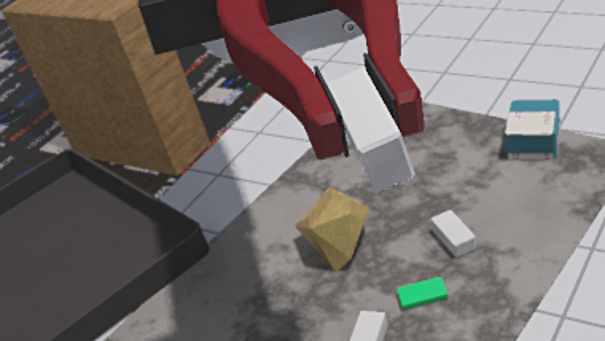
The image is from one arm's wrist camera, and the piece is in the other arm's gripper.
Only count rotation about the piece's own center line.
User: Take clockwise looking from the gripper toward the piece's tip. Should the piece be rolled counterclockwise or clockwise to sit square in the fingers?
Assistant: counterclockwise
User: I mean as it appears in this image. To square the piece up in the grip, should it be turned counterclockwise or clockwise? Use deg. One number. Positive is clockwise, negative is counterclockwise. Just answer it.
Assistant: +10.3
